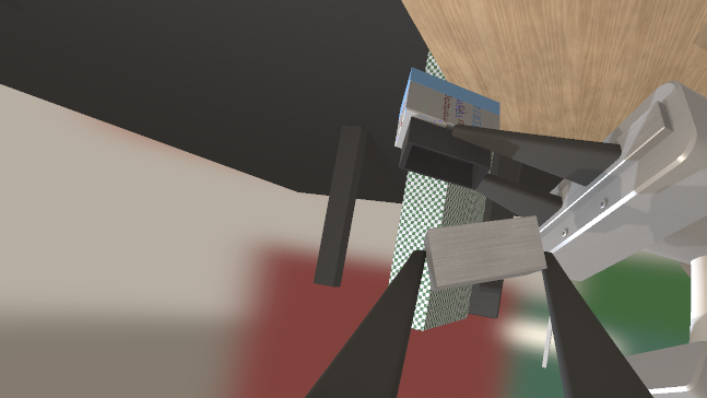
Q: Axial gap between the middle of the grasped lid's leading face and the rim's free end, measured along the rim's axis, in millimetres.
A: 36.1 mm
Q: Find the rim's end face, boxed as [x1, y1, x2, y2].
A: [398, 141, 490, 190]
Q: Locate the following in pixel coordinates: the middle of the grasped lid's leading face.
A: (477, 229)
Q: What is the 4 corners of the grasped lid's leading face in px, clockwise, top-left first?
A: (427, 228), (536, 215), (517, 229), (423, 242)
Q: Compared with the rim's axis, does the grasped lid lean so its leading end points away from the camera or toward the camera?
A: Toward
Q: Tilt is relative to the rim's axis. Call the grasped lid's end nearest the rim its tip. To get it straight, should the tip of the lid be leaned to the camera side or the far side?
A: Lean it 18° to the far side.
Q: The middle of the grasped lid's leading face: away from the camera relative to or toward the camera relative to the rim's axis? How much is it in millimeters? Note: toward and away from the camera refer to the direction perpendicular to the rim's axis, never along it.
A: 3.2 mm toward
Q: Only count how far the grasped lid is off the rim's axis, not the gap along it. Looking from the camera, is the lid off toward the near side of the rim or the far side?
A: Near side
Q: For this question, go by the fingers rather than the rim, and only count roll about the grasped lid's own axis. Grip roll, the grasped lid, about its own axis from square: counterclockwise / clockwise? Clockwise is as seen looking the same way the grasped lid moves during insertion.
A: Clockwise
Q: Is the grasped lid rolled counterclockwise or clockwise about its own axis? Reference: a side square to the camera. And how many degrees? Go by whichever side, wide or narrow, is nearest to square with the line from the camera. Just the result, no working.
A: 15° clockwise
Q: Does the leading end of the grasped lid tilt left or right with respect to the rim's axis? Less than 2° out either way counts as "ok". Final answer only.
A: Left
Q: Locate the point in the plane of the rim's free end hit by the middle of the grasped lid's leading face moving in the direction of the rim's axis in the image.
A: (479, 166)
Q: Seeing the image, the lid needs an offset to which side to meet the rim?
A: The left
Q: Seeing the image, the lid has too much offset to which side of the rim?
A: The right
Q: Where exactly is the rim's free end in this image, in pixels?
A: (444, 168)
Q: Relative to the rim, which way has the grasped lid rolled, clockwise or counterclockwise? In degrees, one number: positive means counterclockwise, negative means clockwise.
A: 12
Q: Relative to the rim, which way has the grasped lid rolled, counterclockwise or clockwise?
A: Counterclockwise
